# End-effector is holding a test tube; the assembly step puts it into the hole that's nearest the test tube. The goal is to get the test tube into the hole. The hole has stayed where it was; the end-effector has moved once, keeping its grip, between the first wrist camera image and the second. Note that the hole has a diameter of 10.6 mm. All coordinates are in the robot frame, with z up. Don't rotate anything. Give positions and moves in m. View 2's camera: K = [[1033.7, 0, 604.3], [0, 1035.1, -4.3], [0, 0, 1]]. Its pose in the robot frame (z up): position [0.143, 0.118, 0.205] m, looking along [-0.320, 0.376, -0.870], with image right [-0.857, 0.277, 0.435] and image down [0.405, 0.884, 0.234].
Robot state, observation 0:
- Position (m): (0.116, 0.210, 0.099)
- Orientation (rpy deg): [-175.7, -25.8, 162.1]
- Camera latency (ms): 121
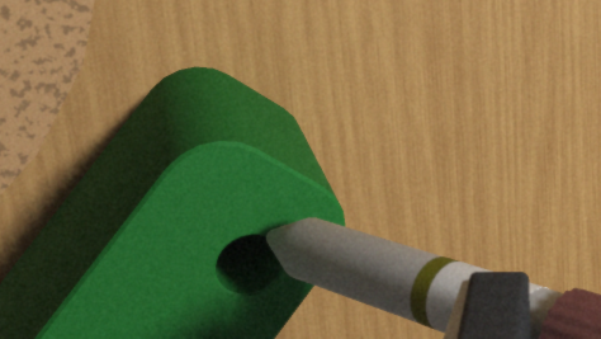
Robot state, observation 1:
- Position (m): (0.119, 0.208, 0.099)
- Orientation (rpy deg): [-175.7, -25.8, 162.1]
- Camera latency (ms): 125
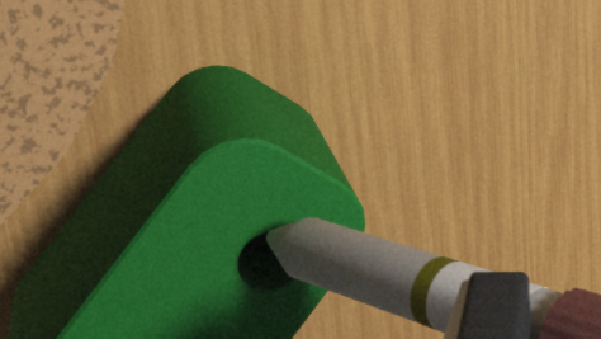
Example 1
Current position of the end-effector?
(0.119, 0.208, 0.099)
